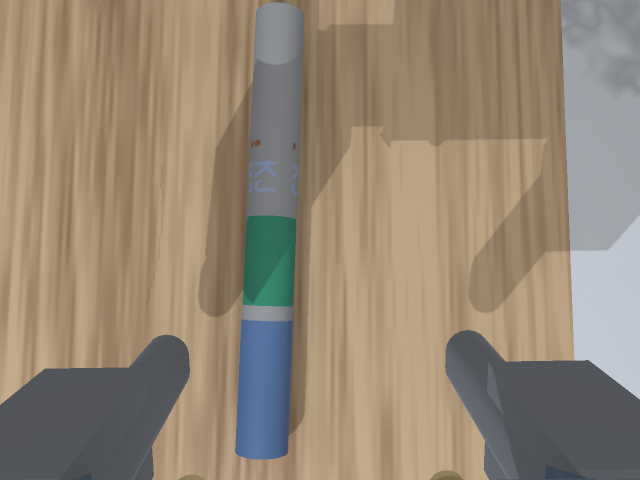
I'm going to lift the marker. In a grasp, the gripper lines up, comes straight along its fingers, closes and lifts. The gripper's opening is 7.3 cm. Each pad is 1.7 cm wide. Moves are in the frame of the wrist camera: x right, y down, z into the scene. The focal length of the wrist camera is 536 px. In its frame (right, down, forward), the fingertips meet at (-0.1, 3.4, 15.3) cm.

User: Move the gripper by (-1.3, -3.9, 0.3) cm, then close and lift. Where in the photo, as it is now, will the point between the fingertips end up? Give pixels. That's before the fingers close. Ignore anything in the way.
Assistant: (273, 225)

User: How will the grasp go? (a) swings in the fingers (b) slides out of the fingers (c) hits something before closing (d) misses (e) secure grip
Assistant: d
